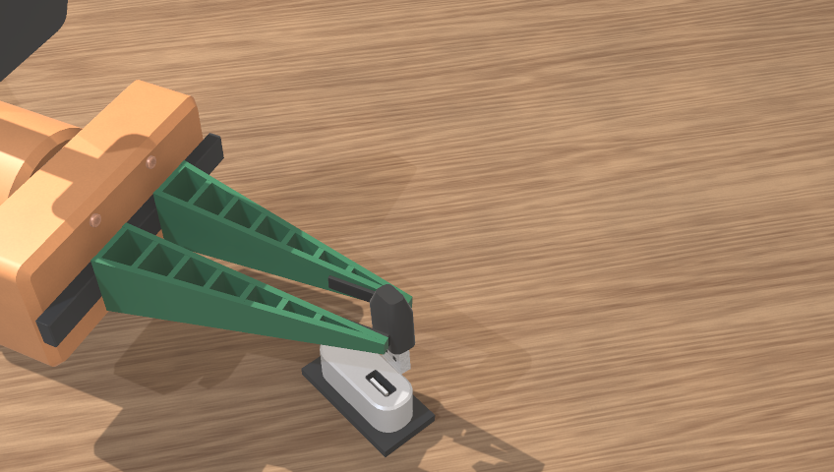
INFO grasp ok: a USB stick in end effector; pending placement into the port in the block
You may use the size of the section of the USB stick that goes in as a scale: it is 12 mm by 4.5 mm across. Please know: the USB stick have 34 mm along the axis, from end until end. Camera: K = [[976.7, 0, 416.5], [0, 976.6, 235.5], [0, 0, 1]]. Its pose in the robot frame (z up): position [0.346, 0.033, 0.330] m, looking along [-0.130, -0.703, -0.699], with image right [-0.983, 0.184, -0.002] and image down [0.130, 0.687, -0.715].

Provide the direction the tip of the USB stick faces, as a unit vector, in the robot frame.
[-0.03, 0.10, -0.99]

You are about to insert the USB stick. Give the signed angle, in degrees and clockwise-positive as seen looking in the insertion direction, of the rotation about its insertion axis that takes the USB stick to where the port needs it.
-4°

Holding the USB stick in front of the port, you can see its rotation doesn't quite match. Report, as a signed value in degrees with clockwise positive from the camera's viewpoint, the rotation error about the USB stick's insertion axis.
+4 degrees

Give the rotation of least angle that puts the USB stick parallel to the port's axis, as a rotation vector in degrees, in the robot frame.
[-5, -2, 0]

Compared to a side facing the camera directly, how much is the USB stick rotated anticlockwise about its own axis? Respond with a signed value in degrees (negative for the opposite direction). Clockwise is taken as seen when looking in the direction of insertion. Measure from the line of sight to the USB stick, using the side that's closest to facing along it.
+32

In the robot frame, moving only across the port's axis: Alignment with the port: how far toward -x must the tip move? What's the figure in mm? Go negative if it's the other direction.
-4.3

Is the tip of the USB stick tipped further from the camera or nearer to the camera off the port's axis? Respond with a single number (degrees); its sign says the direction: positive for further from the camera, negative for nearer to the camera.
-5

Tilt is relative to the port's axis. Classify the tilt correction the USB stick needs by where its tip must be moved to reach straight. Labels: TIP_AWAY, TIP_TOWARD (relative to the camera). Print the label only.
TIP_AWAY

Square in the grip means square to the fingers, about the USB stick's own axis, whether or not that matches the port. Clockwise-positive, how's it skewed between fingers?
+29°

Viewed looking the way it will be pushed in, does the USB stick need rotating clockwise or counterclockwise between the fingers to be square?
counterclockwise

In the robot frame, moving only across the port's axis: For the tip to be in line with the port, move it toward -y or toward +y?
-y

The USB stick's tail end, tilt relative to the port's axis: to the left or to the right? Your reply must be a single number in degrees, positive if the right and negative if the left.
-3

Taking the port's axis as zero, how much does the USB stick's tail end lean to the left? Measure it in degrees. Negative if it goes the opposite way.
+3

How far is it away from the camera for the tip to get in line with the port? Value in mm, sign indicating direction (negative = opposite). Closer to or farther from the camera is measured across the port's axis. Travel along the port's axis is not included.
+13.6

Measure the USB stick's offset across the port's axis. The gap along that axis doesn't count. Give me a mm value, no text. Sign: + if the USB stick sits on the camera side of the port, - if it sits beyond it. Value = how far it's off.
13.6
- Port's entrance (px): (380, 383)
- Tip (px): (396, 362)
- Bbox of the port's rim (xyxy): [365, 370, 396, 396]
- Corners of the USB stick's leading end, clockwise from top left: (381, 356), (391, 350), (411, 369), (401, 374)
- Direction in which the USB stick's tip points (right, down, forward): [0.05, 0.77, 0.63]
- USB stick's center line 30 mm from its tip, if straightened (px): (394, 307)
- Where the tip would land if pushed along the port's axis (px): (397, 411)
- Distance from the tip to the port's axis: 15.0 mm
